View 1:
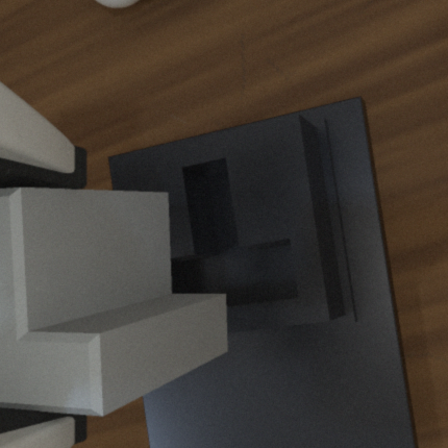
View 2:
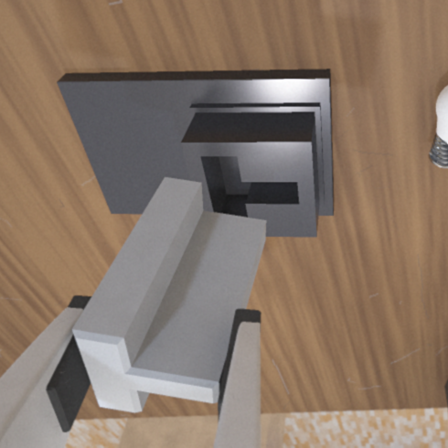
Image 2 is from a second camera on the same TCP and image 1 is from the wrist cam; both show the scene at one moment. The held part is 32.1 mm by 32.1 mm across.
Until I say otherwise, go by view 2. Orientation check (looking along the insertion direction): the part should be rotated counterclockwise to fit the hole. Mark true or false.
True
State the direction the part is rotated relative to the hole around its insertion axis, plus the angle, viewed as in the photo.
clockwise, 8°
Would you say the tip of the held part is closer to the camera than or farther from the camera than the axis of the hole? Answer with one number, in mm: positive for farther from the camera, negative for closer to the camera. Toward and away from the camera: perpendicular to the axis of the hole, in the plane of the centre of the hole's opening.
-4
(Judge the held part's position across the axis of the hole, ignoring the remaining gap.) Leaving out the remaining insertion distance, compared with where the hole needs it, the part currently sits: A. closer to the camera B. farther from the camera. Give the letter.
A
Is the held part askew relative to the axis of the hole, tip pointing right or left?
right
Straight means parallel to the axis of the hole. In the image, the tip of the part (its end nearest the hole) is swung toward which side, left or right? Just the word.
right
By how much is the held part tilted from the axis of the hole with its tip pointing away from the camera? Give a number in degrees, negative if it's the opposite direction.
0
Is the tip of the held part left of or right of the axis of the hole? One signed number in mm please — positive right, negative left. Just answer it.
-9
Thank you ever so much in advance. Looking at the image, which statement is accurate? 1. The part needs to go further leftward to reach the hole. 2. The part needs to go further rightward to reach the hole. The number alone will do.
2
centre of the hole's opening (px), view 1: [214, 234]
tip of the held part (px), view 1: [152, 271]
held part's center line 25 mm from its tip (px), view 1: [98, 281]
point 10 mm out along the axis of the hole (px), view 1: [200, 233]
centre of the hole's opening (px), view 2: [253, 193]
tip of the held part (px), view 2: [218, 220]
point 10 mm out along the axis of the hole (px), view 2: [248, 211]
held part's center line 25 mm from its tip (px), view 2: [194, 278]
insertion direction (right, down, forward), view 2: [0.06, -0.62, 0.78]
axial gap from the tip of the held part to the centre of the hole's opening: 23 mm
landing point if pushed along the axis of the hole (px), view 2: [231, 178]
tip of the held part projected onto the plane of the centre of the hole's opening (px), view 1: [189, 270]
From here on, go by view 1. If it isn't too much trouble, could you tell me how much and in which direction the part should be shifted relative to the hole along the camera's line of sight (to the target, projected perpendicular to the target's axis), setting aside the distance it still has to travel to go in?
6 mm toward the camera
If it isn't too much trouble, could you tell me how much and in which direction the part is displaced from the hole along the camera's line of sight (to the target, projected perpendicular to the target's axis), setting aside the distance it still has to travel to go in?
6 mm away from the camera
